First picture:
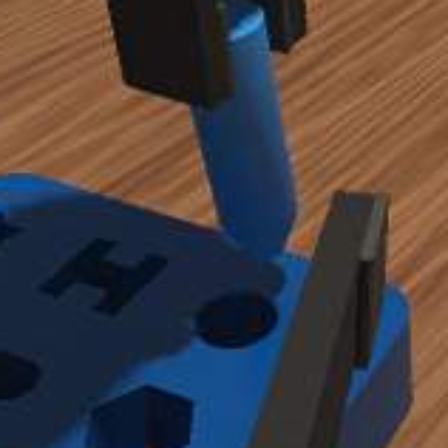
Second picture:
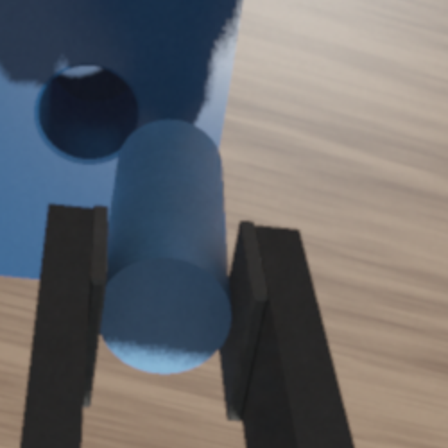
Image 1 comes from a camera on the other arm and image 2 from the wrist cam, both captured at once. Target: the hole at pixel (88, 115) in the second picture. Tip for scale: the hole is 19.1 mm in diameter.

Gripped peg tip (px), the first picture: [266, 247]
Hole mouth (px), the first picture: [236, 317]
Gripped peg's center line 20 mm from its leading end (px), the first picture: [252, 181]
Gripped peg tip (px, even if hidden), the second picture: [170, 144]
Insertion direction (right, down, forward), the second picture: [0.02, -0.51, 0.86]
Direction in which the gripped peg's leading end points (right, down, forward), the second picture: [0.05, -0.48, 0.88]
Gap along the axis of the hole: 10 mm
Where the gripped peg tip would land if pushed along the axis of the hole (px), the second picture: [169, 123]
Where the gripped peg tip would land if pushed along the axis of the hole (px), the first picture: [271, 277]
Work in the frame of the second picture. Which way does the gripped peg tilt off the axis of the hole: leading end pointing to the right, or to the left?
Right
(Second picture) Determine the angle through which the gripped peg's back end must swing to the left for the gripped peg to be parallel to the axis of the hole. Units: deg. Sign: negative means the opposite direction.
-2
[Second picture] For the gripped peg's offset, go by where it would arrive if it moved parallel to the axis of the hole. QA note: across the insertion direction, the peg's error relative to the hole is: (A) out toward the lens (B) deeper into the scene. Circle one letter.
B
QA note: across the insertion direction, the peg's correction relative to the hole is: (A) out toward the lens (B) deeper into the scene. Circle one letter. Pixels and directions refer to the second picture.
A
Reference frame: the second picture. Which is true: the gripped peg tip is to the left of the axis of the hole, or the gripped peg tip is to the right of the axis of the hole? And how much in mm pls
15 mm right
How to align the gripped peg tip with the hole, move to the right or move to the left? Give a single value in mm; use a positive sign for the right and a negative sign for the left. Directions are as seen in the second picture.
-15
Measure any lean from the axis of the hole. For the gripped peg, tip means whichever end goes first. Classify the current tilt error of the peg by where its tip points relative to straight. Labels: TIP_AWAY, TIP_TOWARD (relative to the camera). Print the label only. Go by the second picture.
TIP_AWAY
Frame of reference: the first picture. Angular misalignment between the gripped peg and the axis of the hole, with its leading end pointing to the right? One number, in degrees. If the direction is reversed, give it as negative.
+2
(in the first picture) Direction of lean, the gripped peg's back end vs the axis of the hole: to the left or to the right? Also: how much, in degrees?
2° left
